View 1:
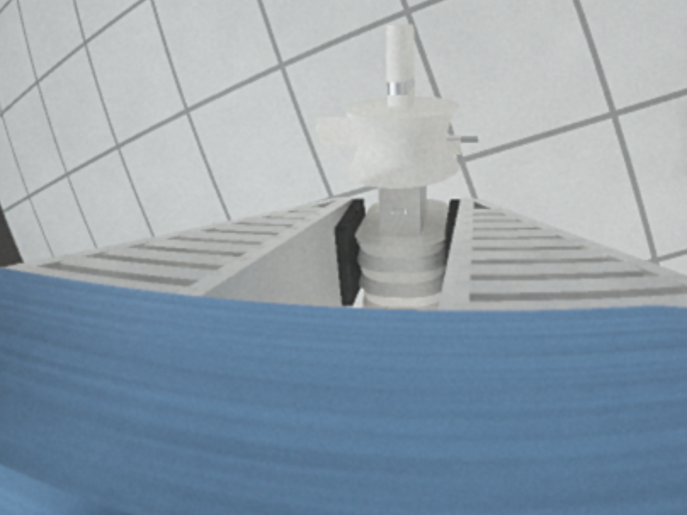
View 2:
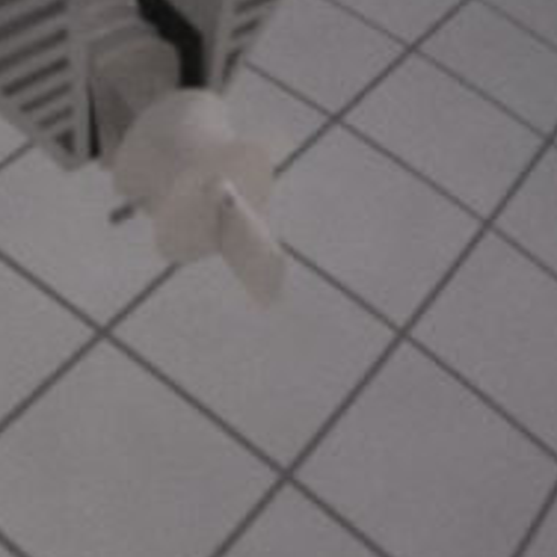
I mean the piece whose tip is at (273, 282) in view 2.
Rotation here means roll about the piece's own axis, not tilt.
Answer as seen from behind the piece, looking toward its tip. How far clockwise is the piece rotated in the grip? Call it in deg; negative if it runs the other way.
1
